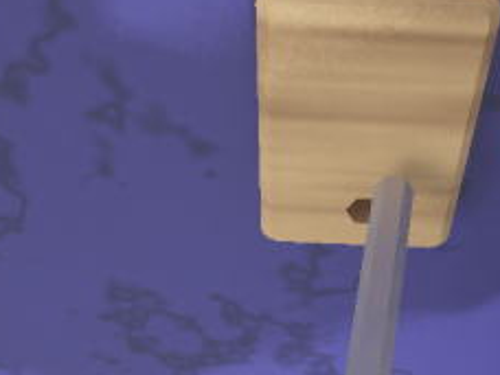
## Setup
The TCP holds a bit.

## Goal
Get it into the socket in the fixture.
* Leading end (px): [394, 187]
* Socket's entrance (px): [365, 211]
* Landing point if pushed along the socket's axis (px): [393, 165]
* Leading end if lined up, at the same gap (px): [365, 233]
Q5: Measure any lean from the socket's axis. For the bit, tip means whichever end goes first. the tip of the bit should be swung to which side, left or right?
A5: left
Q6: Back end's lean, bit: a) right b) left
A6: b
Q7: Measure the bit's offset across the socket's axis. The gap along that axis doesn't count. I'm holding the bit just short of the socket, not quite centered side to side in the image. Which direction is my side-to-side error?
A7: Rightward.
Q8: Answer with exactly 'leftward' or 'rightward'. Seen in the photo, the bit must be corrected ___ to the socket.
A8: leftward
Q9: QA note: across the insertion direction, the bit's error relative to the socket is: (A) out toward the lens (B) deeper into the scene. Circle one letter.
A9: A
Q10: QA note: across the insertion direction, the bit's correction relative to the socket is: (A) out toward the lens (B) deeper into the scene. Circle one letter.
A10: B
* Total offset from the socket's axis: 9.7 mm
